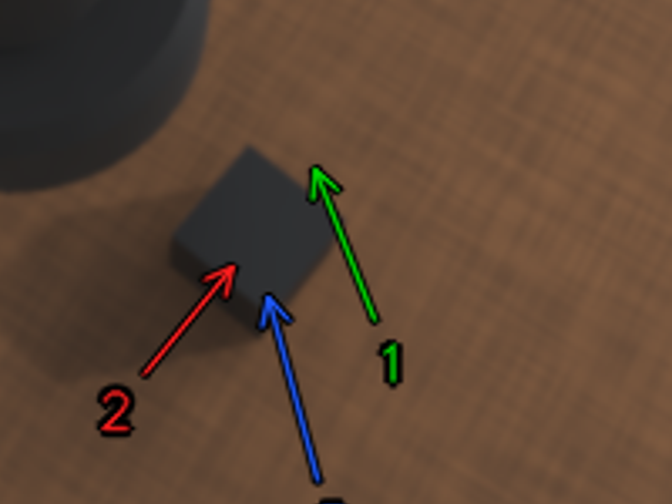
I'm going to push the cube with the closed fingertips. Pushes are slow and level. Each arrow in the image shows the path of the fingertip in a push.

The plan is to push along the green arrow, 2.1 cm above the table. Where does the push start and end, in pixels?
From (374, 320) to (315, 169)

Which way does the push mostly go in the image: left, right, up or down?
up

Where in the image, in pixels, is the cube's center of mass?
(254, 243)

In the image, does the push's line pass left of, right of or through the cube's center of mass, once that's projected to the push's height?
Right of it

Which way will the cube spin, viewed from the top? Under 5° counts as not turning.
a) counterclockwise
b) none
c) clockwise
a
